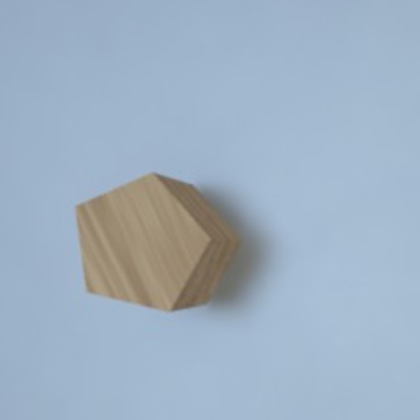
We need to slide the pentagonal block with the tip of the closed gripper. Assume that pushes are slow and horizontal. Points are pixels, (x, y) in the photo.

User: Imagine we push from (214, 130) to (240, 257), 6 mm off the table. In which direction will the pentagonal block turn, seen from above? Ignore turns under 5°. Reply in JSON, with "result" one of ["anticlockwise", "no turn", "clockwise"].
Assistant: {"result": "clockwise"}
